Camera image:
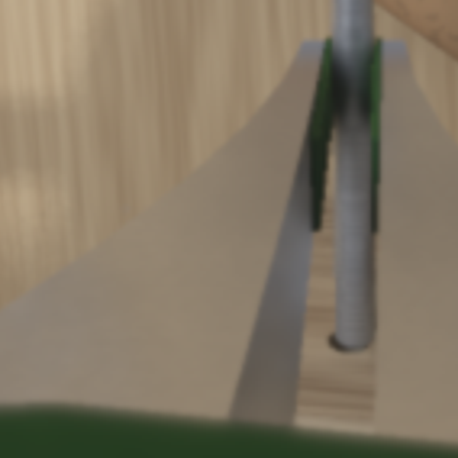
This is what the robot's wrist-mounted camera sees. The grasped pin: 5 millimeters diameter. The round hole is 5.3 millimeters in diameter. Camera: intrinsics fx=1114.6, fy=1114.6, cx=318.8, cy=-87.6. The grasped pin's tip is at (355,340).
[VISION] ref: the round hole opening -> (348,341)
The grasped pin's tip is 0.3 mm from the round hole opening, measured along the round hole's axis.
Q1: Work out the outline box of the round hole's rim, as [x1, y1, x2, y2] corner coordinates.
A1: [327, 329, 369, 353]
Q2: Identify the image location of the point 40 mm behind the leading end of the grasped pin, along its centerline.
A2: (353,30)
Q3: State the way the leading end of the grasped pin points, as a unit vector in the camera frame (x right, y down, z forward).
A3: [0.01, 0.97, 0.23]
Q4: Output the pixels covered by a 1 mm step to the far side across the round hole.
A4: 4.5
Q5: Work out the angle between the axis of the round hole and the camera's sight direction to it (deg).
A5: 59°
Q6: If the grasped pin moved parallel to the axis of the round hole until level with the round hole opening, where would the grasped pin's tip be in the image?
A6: (355,342)
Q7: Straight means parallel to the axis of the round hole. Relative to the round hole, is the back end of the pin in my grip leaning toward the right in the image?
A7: No
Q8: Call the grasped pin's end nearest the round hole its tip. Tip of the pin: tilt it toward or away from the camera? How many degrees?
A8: Toward, 3°
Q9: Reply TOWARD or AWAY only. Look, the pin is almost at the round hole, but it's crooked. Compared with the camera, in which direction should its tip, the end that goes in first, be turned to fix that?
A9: TOWARD
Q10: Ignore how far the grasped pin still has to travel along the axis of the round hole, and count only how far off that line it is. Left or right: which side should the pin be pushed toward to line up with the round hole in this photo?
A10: left
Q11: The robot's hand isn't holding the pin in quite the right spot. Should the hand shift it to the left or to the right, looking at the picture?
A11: It should shift it to the left.
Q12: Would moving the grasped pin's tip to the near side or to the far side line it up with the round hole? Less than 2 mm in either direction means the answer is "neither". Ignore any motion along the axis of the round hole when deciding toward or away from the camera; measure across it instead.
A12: neither
